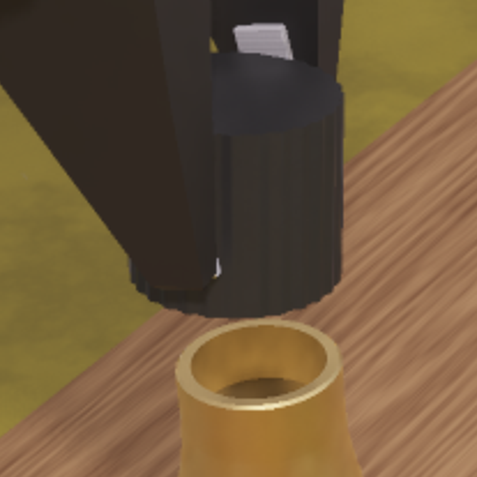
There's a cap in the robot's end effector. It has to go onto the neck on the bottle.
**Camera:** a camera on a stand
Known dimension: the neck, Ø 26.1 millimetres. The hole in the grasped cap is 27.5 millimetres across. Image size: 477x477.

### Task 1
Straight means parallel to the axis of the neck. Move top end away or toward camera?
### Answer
toward

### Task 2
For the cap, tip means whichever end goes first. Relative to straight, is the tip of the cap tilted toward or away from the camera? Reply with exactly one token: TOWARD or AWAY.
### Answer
TOWARD

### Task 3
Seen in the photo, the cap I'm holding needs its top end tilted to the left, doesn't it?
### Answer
Yes

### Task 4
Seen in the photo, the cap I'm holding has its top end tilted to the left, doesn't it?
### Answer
No

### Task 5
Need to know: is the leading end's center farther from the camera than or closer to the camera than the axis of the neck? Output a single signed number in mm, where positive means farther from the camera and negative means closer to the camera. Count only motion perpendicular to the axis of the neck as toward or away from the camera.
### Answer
-4

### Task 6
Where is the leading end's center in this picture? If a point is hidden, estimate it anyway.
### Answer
(236, 271)

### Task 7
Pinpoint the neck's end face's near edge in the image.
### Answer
(262, 405)

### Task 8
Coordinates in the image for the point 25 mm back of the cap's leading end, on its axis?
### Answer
(235, 121)

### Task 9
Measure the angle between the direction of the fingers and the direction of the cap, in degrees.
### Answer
12.8 deg

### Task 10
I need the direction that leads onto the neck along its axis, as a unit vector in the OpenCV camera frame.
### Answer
[-0.01, 0.84, 0.54]

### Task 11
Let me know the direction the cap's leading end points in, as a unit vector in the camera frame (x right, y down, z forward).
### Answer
[-0.07, 0.89, 0.45]

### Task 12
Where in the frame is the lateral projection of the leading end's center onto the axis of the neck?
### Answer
(249, 257)

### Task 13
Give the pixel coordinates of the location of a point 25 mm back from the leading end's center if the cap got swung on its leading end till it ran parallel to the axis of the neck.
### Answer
(223, 127)
